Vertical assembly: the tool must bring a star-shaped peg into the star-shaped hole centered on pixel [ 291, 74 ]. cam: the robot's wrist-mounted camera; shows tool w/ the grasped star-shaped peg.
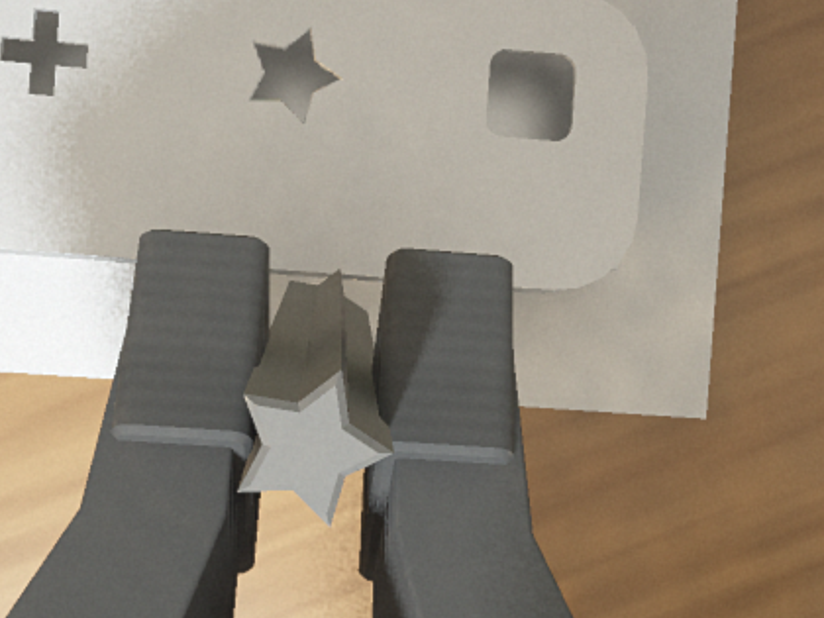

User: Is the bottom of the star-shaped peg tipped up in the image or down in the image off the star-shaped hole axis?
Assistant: Up
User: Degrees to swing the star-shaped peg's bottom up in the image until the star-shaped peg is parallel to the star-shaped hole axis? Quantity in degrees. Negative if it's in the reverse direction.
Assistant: -7
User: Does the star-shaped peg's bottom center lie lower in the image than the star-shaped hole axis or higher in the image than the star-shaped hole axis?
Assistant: Lower
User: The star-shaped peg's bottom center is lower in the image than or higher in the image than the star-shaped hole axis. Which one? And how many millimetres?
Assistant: Lower, 32.2 mm
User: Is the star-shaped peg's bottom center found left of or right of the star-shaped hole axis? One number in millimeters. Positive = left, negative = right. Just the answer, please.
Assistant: -4.3
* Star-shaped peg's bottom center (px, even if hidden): (323, 308)
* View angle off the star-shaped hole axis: 10 degrees
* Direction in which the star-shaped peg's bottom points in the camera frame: [-0.08, -0.14, 0.99]
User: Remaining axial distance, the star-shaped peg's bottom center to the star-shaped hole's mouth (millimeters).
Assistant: Can't tell exactly from nearly end-on: roughly 13 to 34 mm. A look from the side would settle it.
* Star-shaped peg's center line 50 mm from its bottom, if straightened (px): (324, 298)
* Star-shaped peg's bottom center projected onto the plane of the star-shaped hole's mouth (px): (323, 310)
